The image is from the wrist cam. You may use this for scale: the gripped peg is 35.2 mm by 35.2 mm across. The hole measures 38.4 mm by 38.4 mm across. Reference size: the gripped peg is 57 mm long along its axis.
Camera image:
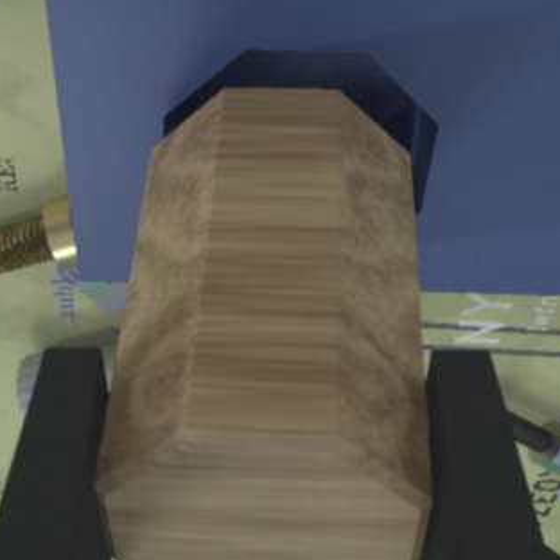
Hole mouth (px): (296, 166)
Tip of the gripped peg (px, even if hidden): (279, 186)
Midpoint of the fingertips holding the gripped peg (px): (264, 415)
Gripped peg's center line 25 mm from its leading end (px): (272, 316)
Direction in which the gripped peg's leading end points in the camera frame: [0.08, -0.76, 0.64]
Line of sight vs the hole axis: 39 deg
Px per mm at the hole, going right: 6.9
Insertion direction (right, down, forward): [0.04, -0.76, 0.65]
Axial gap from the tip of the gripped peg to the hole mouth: 0.4 cm
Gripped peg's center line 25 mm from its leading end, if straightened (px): (280, 314)
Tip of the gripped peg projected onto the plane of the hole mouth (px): (279, 167)
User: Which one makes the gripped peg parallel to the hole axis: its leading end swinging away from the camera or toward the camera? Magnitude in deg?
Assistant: 1 deg away
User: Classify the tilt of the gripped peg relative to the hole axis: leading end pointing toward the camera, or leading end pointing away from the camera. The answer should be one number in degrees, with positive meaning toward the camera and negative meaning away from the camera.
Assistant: 1
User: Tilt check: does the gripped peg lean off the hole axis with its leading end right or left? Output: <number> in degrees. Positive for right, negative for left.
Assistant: 2
